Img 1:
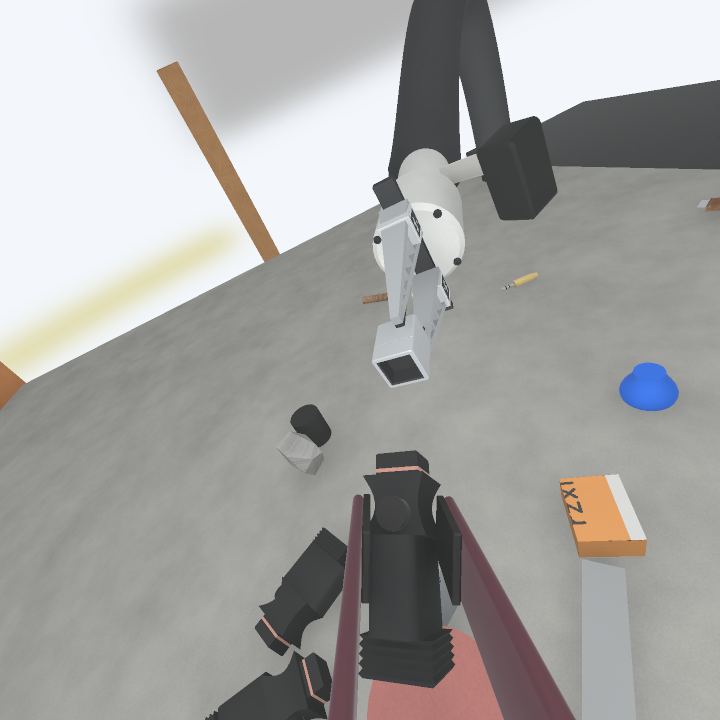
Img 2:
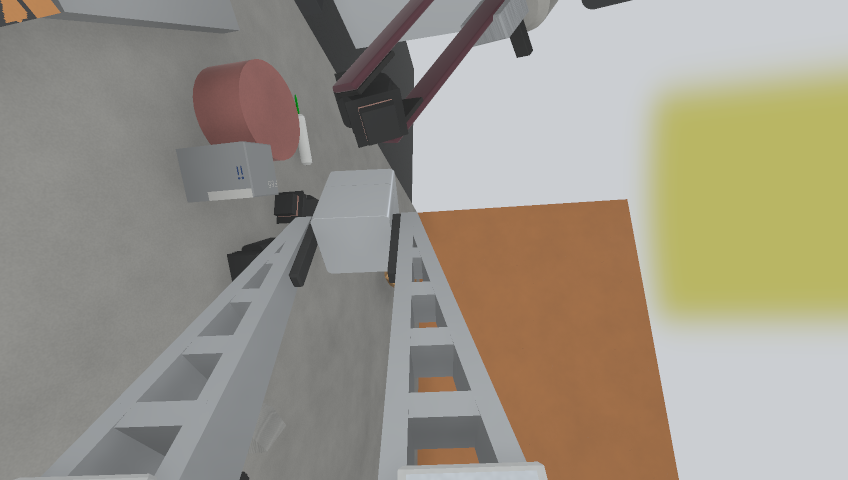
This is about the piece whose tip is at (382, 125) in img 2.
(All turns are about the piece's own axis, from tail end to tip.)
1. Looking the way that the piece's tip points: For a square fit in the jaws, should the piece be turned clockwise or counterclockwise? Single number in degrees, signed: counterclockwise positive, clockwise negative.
-23

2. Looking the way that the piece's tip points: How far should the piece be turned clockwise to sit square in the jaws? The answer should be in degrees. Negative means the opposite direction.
23

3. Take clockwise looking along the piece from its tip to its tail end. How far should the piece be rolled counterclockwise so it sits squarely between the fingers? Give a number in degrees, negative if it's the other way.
23
